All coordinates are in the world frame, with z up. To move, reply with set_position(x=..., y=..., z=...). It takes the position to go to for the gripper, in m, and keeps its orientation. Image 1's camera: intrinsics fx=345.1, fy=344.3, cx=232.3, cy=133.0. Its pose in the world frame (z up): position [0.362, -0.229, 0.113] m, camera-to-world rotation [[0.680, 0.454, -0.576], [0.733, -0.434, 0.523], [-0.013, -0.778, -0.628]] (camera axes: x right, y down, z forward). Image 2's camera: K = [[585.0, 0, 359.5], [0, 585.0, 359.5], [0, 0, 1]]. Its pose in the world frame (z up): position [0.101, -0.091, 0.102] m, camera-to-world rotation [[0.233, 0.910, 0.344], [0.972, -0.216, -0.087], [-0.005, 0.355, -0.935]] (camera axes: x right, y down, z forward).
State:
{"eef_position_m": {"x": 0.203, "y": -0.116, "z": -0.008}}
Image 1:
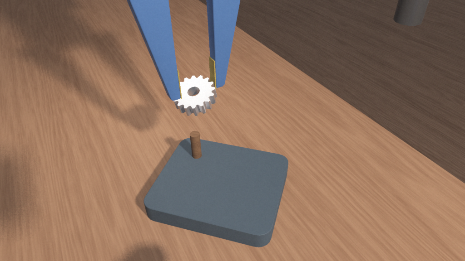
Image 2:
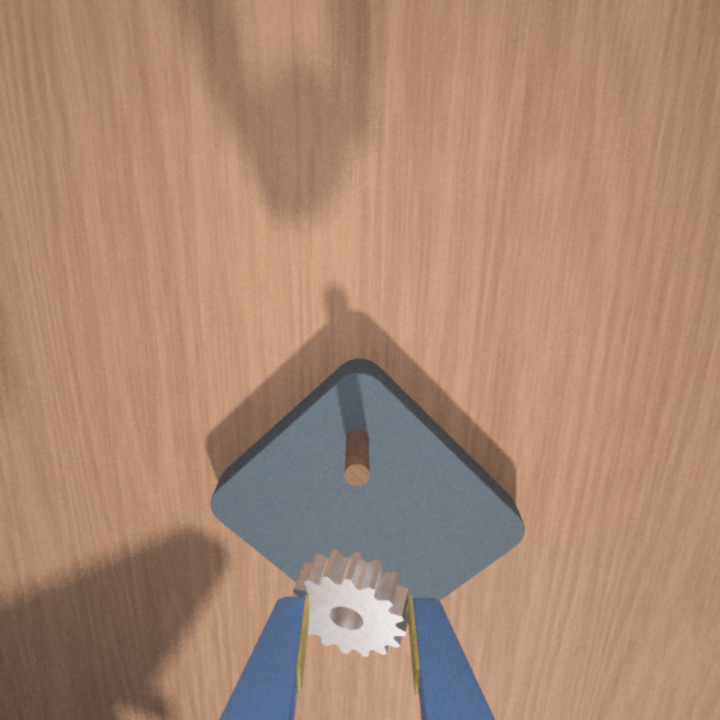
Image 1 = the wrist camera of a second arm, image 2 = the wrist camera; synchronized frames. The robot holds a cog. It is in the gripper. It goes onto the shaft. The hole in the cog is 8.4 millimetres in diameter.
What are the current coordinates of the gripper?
{"x": 0.203, "y": -0.116, "z": -0.008}
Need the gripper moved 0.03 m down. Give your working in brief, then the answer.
Now at {"x": 0.203, "y": -0.116, "z": -0.008}
Move by {"x": 0.000, "y": 0.000, "z": -0.030}
x: 0.203 + 0.000 = 0.203
y: -0.116 + 0.000 = -0.116
z: -0.008 - 0.030 = -0.038
Final answer: set_position(x=0.203, y=-0.116, z=-0.038)
